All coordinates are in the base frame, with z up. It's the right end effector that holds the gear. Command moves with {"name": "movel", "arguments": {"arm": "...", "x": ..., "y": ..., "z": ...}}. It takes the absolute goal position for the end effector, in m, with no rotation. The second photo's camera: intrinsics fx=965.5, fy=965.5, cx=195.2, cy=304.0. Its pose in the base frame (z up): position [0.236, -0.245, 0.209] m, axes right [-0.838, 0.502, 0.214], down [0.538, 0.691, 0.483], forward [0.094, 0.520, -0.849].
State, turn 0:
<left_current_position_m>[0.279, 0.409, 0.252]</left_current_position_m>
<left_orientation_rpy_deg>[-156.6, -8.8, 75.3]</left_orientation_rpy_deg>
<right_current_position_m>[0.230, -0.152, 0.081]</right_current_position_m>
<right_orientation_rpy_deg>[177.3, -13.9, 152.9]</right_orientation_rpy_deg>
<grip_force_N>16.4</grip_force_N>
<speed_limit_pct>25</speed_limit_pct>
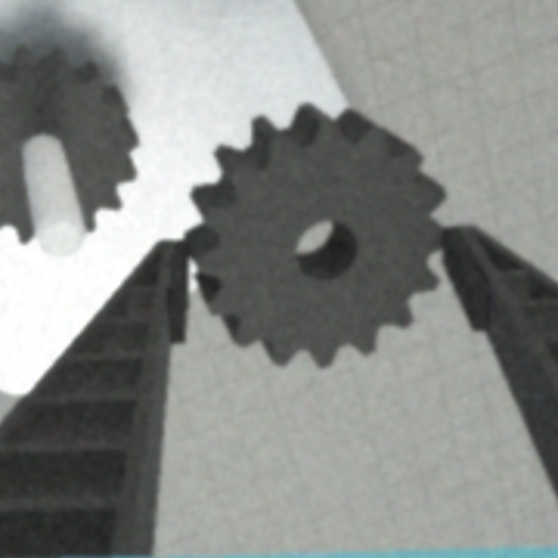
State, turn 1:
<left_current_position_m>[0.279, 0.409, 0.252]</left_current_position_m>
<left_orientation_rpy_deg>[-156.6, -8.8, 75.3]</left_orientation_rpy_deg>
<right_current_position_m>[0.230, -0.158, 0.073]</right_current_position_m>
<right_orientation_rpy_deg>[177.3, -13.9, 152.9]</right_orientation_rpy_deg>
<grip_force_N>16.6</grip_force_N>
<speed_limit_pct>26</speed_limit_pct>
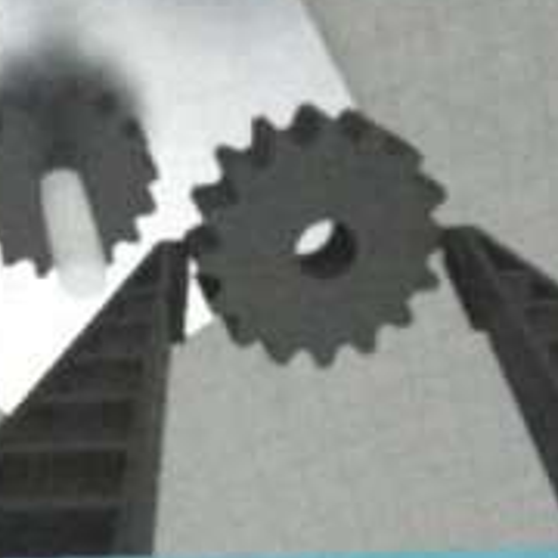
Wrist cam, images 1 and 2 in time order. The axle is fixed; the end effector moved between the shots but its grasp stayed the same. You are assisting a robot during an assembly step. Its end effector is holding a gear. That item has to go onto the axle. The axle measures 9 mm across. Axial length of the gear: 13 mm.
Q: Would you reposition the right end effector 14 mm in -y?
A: {"name": "movel", "arguments": {"arm": "right", "x": 0.230, "y": -0.172, "z": 0.073}}
